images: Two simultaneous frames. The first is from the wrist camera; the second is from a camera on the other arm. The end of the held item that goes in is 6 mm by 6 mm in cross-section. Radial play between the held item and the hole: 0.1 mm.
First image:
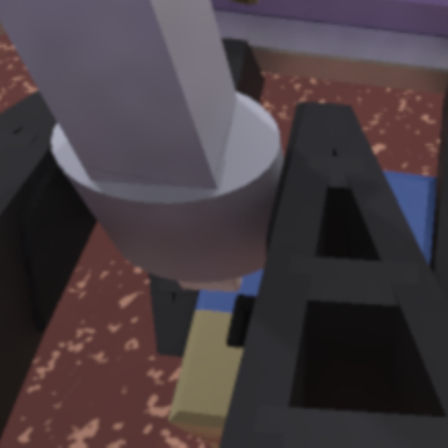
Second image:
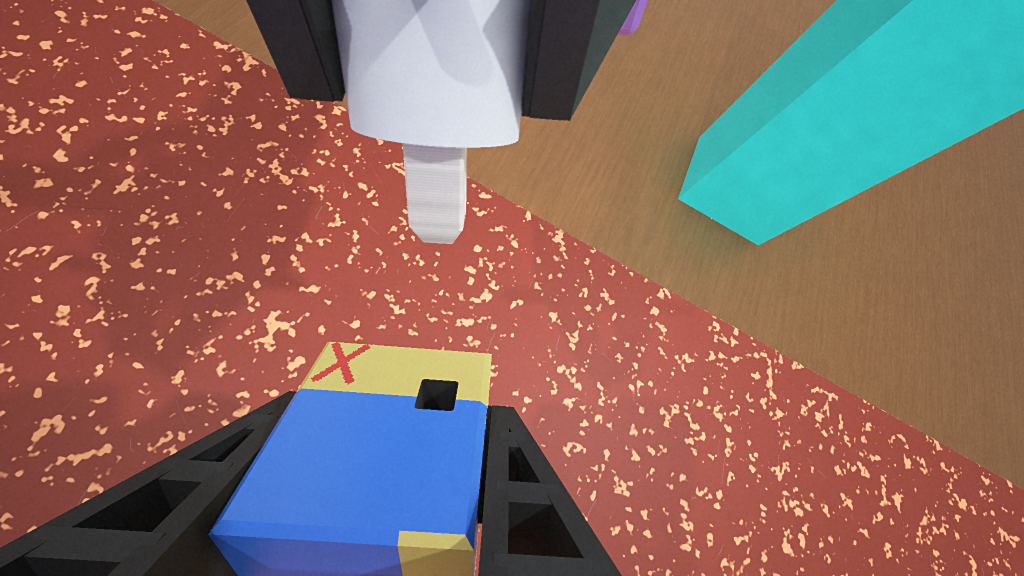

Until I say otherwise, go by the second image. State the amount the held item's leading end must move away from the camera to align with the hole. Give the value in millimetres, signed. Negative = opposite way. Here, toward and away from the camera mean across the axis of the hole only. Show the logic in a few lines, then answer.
Tip at (439, 235), hole at (437, 394)
Gap along the axis ≈ 28.6 mm
Pushed straight in, it lands at (443, 396)
Its miss has a component of 2.3 px toward the camera
Scale that way ≈ 4.84 px/mm
Offset = 2.3 / 4.84 = 0.5 mm
Final answer: 0.5
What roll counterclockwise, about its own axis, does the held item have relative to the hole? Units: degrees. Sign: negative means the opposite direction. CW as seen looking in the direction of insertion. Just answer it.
3
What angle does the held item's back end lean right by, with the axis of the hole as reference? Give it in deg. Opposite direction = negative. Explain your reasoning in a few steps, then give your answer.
Tip at (439, 235)
20 mm back along its center line: (434, 40)
If it were straight, that would be at (434, 40)
The difference has a component of 0.8 px left
At about 11.19 px/mm, that's 0.8 / 11.19 = 0.1 mm
Its back end leans asin(0.1 / 20) = 0° that way
Final answer: 0
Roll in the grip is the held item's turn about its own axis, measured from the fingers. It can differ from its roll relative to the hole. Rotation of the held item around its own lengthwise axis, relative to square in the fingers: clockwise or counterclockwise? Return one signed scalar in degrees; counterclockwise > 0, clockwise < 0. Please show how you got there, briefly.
Across its tip, its midline runs from (424, 234) to (454, 236)
Square in the fingers, that would run from (424, 234) to (454, 236)
So it's rolled about 0°
Final answer: 0
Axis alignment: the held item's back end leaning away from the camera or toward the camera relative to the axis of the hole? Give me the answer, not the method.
toward
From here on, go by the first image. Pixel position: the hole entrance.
(253, 322)
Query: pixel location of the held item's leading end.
(218, 265)
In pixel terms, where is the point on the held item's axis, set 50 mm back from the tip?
(115, 11)
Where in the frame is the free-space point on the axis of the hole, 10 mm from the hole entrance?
(246, 306)
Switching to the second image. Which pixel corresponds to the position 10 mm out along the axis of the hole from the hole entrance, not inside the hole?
(435, 348)
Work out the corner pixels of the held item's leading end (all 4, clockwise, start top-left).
(426, 228), (455, 229), (452, 244), (422, 242)
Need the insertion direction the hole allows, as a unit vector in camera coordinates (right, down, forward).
[-0.08, 0.83, 0.55]
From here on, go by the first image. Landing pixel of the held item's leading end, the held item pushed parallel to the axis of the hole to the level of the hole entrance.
(246, 318)
